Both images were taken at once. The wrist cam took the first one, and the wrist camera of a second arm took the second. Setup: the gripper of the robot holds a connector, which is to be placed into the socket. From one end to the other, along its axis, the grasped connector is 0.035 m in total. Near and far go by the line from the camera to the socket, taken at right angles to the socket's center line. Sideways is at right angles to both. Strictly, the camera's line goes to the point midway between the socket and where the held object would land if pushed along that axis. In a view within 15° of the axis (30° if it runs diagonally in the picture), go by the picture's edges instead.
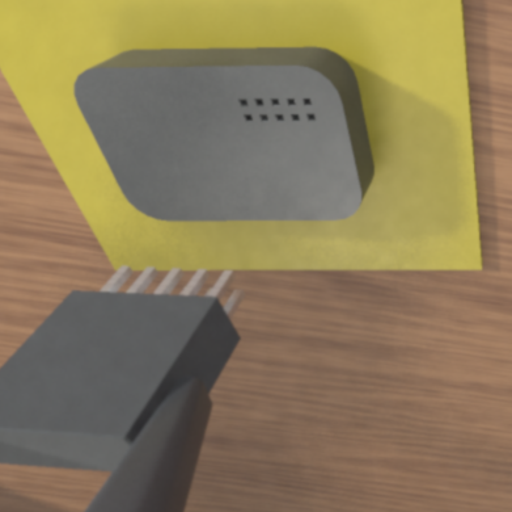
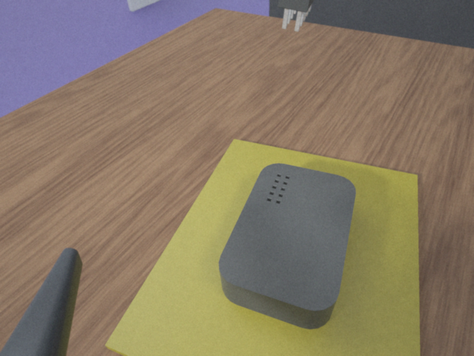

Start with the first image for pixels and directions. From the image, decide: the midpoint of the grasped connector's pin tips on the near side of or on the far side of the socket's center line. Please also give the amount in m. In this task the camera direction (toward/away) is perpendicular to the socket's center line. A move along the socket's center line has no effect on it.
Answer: 0.0113 m to the near side

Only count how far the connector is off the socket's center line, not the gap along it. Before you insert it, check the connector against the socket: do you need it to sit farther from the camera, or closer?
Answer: Farther

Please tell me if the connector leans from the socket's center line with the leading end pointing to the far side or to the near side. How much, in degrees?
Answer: 7° to the near side

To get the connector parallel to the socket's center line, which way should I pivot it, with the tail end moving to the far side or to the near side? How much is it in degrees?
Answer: 7° to the near side

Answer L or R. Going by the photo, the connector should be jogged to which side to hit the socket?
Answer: L

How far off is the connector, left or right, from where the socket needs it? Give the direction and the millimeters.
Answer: 9.6 mm right
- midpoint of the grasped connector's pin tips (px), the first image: (184, 280)
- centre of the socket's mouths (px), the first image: (277, 110)
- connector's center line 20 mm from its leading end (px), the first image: (120, 367)
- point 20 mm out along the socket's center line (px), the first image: (251, 136)
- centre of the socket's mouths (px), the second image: (278, 187)
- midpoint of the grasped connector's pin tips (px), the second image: (296, 18)
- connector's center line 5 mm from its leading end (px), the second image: (299, 6)
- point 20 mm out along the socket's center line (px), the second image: (280, 161)
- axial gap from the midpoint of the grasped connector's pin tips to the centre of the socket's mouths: 0.0859 m
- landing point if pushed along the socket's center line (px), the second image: (285, 170)
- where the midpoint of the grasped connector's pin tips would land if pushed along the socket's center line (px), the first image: (323, 109)
